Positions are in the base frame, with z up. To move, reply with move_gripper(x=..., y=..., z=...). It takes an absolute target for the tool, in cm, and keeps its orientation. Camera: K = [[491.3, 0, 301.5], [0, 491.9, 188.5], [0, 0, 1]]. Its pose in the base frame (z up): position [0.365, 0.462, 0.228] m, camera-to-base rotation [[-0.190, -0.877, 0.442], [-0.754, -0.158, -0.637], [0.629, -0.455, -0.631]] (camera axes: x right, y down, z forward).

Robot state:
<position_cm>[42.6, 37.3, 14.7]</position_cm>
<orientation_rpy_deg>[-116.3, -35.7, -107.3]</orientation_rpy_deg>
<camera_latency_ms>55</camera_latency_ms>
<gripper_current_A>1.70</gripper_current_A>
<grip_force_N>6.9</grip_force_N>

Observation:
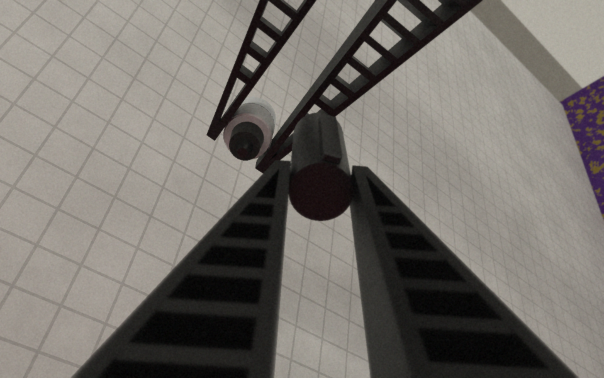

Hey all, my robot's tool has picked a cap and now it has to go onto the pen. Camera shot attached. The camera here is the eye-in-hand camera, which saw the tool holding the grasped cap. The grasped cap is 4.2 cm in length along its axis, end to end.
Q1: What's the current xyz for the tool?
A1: [42.6, 37.3, 14.7]
